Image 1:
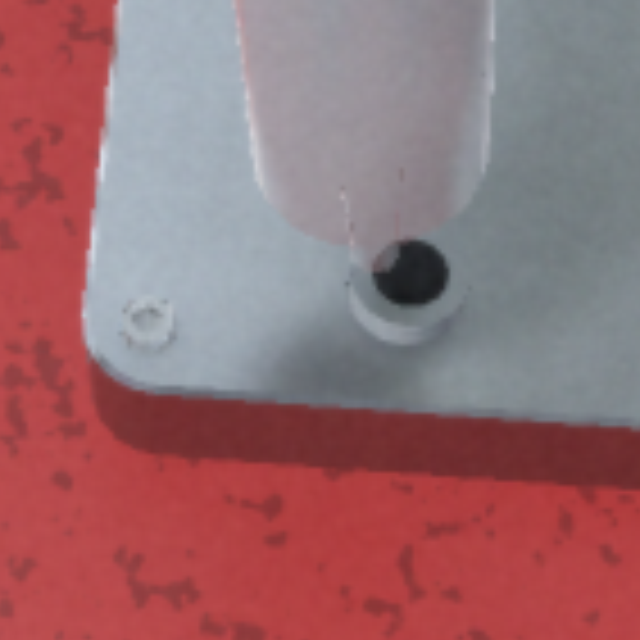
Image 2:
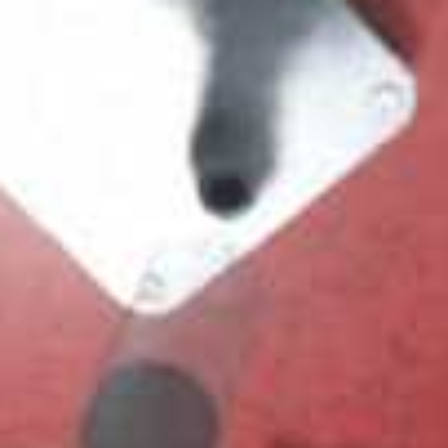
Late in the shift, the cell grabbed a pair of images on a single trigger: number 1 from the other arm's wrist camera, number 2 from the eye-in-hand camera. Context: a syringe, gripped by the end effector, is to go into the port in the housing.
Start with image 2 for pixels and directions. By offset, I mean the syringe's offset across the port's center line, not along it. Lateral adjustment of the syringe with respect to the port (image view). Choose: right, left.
Right
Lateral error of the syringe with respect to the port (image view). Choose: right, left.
Left
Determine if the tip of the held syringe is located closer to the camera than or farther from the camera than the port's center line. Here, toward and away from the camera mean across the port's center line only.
Farther
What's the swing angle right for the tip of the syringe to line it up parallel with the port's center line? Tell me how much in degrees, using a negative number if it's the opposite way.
-9
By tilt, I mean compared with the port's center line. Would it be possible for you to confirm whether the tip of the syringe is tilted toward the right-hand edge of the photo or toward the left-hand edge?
It is tilted toward the right-hand edge.
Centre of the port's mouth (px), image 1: (410, 272)
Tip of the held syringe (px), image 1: (374, 253)
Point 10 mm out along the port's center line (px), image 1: (424, 206)
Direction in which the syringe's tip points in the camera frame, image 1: [0.13, 0.41, 0.90]
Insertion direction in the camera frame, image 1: [0.03, 0.31, 0.95]
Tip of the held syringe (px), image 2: (220, 238)
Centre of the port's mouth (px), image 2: (227, 194)
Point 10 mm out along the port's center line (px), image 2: (226, 226)
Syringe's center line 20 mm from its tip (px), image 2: (193, 312)
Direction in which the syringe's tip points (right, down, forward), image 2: [0.20, -0.28, 0.94]
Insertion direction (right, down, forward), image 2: [0.05, -0.29, 0.96]
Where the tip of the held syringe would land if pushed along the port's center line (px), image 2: (221, 217)
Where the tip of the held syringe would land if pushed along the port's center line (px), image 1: (367, 294)
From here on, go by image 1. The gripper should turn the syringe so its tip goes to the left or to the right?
So the tip goes to the left.
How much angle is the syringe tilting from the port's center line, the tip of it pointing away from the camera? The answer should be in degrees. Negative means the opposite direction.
-5
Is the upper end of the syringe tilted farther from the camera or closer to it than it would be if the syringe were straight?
farther
